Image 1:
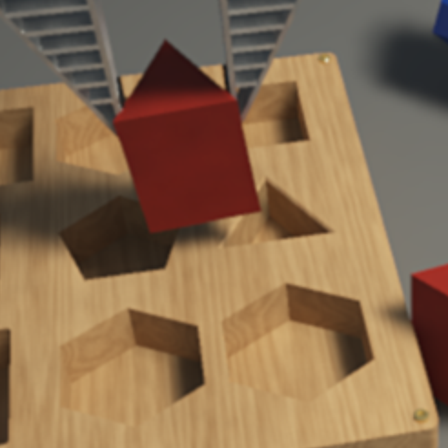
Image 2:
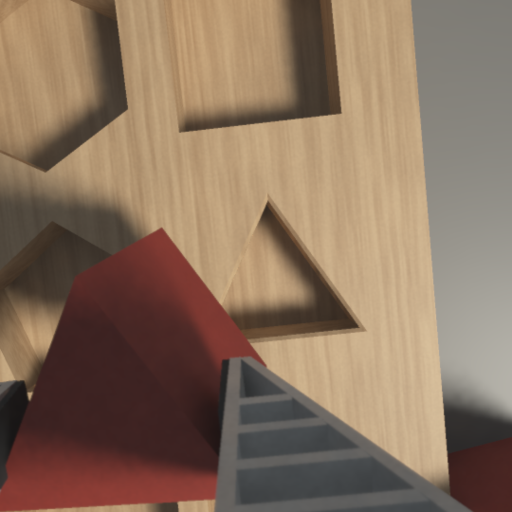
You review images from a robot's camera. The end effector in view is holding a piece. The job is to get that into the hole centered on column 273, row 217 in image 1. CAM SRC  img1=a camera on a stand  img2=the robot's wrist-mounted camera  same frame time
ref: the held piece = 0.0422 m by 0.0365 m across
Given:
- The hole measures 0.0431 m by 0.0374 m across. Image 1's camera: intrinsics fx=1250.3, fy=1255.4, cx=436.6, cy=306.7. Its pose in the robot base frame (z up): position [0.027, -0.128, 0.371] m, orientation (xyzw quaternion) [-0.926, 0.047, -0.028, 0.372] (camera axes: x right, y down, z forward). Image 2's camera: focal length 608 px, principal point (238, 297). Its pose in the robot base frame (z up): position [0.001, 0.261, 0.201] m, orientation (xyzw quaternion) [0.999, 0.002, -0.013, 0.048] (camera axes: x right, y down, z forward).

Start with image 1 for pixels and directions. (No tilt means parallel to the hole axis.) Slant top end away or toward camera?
away
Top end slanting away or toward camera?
toward
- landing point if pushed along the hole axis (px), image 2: (184, 316)
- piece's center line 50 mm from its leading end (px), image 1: (176, 104)
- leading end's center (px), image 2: (176, 325)
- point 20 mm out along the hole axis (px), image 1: (269, 179)
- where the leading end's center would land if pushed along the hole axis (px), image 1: (208, 233)
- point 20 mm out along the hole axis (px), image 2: (280, 298)
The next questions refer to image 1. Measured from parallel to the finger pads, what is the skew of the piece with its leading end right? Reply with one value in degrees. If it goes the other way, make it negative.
4.3
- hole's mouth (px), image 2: (277, 291)
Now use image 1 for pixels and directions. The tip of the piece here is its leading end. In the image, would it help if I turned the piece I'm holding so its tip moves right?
No
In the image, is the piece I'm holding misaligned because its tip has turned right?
Yes
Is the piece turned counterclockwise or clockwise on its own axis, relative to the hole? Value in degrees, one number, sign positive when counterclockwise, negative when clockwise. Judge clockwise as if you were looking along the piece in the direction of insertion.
0.0
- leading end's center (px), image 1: (202, 198)
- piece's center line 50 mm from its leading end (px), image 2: (119, 409)
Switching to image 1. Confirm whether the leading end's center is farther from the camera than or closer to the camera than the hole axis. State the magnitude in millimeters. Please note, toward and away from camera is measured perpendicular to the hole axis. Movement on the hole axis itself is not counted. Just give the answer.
closer, 5 mm
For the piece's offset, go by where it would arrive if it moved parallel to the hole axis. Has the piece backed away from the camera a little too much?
No
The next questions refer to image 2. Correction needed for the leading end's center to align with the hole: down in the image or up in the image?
up
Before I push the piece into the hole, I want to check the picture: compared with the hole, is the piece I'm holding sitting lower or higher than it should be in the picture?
lower
